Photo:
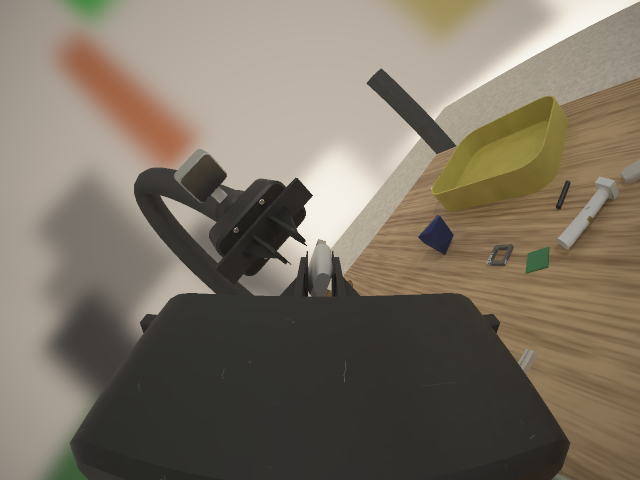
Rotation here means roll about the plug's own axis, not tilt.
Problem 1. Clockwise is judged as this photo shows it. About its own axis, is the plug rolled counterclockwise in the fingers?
no

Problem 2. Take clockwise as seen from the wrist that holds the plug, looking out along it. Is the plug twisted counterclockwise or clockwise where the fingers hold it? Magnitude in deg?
clockwise, 18 degrees

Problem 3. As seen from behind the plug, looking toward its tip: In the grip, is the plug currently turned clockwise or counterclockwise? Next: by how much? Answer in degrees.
clockwise, 18 degrees
